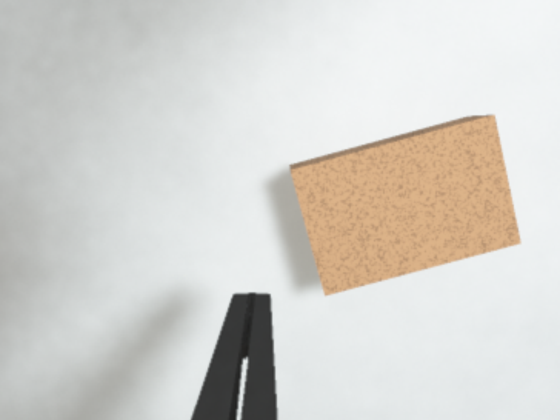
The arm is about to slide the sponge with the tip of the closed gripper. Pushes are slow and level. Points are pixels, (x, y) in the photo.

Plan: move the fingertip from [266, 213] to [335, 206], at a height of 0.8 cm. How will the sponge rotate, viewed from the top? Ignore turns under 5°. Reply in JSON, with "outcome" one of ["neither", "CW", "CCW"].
{"outcome": "neither"}

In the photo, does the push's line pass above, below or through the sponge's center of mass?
Through it

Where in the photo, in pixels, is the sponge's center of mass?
[399, 202]

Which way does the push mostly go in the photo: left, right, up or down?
right
